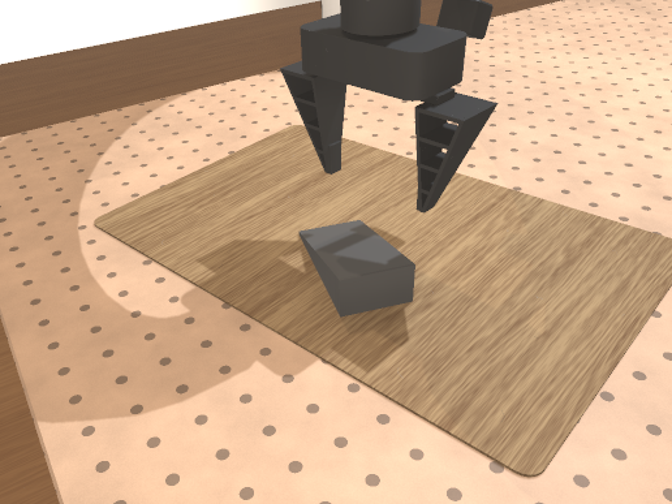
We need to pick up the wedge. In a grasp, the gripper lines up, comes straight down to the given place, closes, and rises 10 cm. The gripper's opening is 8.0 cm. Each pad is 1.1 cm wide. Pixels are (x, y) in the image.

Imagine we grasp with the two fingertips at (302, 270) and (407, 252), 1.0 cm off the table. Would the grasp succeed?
Yes
